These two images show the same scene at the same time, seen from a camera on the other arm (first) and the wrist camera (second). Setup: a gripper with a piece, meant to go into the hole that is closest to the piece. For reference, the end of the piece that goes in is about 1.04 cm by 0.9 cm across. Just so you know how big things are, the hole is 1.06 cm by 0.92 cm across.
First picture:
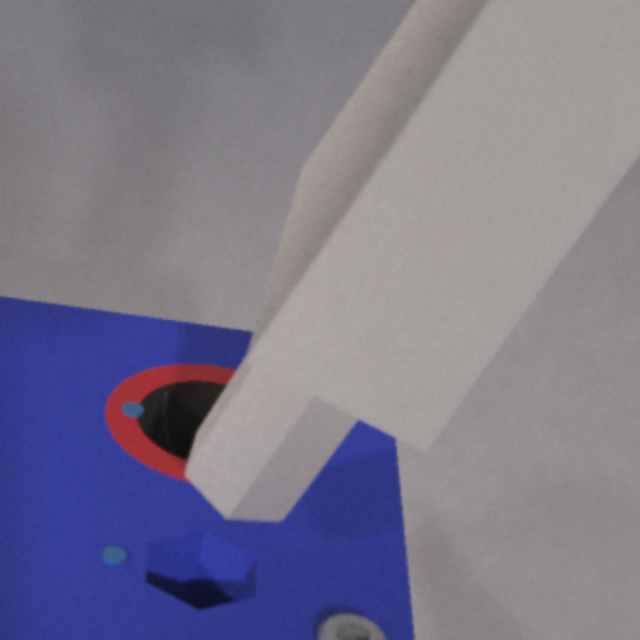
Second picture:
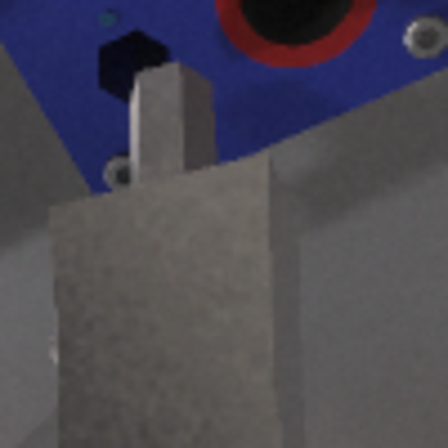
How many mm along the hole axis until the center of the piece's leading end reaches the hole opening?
6.8 mm
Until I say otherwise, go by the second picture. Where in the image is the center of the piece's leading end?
(170, 91)
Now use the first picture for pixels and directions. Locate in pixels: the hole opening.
(201, 569)
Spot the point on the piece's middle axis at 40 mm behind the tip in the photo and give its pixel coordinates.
(511, 81)
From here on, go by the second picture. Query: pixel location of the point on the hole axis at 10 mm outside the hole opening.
(135, 104)
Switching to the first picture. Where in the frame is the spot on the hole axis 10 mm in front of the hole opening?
(220, 472)
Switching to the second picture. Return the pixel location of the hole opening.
(135, 68)
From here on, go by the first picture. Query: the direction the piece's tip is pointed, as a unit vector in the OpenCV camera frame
[-0.38, 0.56, 0.73]
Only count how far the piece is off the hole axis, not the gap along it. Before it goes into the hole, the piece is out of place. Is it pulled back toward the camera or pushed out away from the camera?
Pushed out
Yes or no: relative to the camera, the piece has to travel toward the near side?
Yes
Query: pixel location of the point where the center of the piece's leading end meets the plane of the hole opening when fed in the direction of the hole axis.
(224, 543)
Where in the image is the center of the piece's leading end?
(237, 479)
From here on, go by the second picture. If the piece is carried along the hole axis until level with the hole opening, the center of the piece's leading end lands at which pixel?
(169, 67)
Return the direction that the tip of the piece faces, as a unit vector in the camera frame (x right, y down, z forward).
[-0.01, -0.81, 0.59]
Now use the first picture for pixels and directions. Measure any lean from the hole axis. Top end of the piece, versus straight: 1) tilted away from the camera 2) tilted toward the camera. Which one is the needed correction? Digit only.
1
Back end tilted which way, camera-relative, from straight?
Toward the camera.
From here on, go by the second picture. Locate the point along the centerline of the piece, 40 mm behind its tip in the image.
(181, 365)
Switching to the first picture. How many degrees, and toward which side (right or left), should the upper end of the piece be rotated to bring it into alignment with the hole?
18° to the left
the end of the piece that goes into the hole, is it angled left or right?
left
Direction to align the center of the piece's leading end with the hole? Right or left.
left
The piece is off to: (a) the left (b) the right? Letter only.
b
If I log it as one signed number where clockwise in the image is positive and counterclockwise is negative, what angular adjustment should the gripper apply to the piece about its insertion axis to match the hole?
-7°
